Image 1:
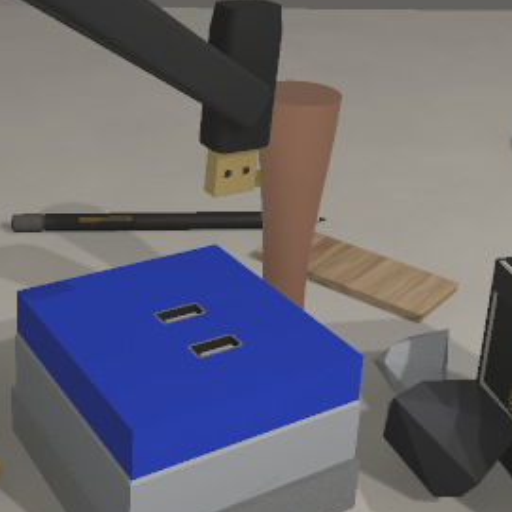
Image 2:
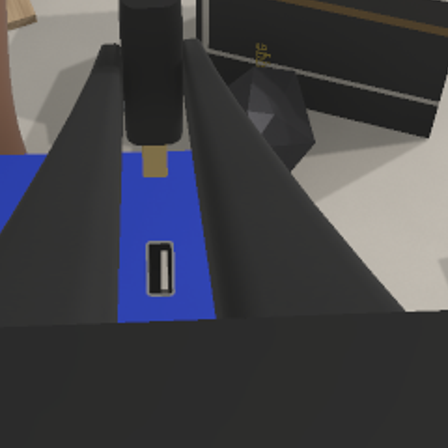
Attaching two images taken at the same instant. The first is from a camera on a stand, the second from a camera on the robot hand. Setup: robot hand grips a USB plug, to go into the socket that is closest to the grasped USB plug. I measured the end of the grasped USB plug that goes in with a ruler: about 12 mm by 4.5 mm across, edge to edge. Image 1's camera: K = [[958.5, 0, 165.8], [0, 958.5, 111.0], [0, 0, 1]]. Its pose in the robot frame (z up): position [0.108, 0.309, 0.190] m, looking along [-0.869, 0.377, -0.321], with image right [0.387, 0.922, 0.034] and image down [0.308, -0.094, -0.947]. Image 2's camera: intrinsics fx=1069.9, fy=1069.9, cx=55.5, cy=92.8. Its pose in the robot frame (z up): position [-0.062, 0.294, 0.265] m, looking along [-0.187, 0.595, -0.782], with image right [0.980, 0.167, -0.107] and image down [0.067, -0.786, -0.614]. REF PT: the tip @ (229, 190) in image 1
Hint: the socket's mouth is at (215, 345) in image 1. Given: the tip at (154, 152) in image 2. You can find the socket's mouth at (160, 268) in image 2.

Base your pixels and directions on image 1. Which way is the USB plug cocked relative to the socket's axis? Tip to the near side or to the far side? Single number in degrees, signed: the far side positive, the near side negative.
0
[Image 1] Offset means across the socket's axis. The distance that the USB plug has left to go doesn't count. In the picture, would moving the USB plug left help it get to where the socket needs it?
Yes
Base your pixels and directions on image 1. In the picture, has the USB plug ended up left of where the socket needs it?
No
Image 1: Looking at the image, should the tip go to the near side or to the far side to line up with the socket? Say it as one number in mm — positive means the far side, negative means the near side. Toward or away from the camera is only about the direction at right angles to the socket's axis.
-0.6
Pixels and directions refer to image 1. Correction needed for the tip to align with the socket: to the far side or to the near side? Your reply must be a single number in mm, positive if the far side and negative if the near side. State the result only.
-0.6
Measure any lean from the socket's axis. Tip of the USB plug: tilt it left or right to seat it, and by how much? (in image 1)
Right by 2°
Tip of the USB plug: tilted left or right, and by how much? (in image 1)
Left by 2°
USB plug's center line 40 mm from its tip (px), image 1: (245, 29)
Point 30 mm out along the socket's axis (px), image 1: (221, 239)
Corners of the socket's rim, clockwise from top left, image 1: (189, 347), (230, 335), (241, 344), (199, 356)
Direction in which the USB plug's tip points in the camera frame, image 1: [-0.08, 0.95, 0.32]
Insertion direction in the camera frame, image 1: [-0.03, 0.95, 0.32]
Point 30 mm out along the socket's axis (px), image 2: (155, 194)
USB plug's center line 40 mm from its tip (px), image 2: (149, 2)
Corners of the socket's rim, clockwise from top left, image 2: (148, 243), (171, 243), (172, 293), (149, 294)
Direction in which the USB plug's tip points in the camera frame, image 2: [0.09, 0.64, 0.76]
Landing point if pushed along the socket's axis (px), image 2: (160, 263)
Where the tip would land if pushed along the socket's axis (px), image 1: (219, 344)
